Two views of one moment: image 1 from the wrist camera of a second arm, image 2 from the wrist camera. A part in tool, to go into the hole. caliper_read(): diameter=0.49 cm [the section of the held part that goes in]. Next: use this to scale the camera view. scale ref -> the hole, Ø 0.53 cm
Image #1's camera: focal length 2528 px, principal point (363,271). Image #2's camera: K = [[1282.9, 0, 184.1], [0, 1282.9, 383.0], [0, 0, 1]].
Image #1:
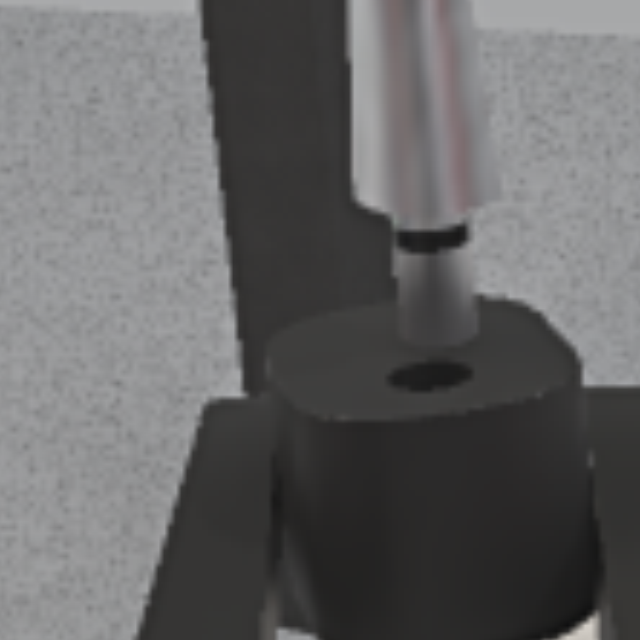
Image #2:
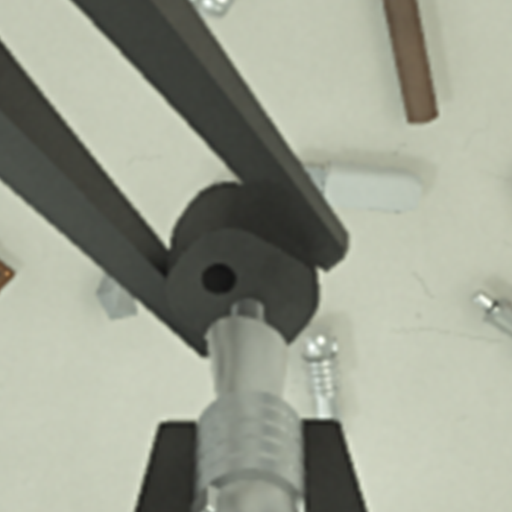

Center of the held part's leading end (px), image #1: (440,335)
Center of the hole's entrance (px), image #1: (430,375)
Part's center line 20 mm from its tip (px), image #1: (412,29)
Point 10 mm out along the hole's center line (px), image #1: (415,219)
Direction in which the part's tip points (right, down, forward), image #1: [0.10, 0.95, 0.30]
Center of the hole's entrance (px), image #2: (218,279)
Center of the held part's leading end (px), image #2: (247,311)
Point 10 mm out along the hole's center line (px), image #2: (218,313)
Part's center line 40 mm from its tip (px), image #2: (249,475)
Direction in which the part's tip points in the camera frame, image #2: [0.03, -0.56, 0.83]
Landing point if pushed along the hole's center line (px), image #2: (247,311)
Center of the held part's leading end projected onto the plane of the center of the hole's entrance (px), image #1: (440,338)
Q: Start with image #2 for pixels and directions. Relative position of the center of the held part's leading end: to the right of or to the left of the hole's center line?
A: Right
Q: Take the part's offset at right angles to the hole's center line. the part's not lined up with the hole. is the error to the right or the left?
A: to the right
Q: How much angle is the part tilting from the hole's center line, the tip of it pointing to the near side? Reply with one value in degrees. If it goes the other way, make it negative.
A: 0
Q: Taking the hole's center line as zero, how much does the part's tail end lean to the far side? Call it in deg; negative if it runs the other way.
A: 0
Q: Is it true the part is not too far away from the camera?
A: No
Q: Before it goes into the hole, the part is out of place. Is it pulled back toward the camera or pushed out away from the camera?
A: Pushed out
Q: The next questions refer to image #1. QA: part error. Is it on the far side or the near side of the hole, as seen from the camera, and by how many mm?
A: Far side, 7 mm
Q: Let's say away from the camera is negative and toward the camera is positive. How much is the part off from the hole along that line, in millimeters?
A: -7 mm
